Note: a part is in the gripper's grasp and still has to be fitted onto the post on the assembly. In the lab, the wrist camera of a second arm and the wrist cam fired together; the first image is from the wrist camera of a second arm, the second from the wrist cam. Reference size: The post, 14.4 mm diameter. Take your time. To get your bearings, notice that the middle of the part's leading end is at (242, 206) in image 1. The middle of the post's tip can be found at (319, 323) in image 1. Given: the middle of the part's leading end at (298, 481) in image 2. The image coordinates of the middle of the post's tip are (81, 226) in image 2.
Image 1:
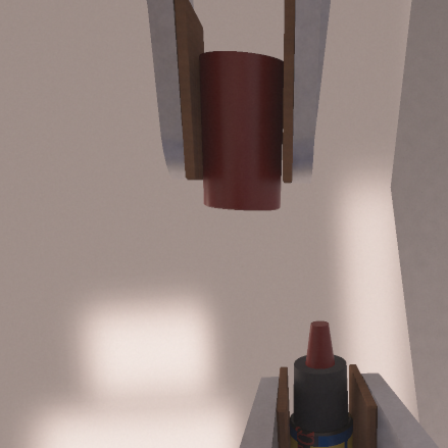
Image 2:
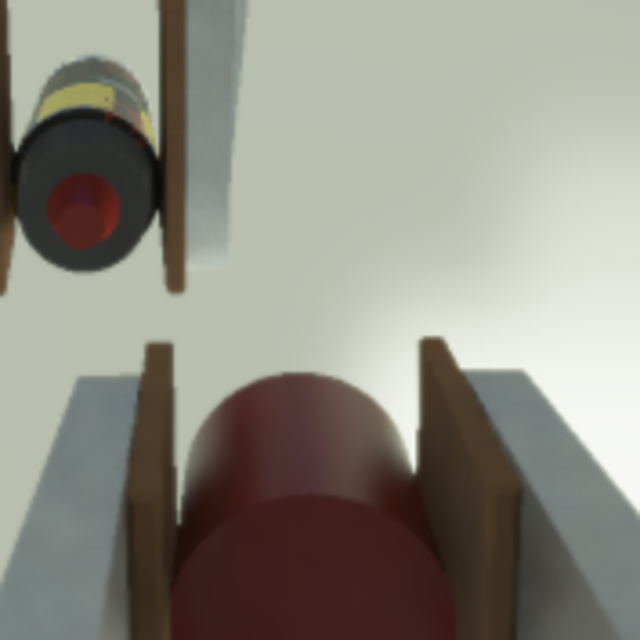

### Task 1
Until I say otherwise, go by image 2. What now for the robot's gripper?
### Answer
Swing the part's back end 5° right, pivoting on its leading end. Move the part 18 mm left and 17 mm up in the image. Then push it straight on.
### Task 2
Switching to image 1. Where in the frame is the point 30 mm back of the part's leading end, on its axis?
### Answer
(242, 61)
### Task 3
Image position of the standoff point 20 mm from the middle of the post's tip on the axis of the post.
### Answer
(318, 236)
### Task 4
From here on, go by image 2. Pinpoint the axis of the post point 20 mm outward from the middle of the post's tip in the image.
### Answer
(77, 269)
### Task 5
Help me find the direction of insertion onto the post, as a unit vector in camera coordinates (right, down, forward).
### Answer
[-0.09, -0.23, 0.97]
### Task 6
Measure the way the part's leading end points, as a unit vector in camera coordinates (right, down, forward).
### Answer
[-0.01, -0.23, 0.97]
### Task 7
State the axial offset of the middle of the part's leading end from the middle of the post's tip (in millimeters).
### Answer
25 mm
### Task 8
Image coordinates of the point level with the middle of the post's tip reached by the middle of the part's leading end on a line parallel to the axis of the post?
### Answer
(269, 396)
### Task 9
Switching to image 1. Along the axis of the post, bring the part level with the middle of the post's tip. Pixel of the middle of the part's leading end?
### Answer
(250, 306)
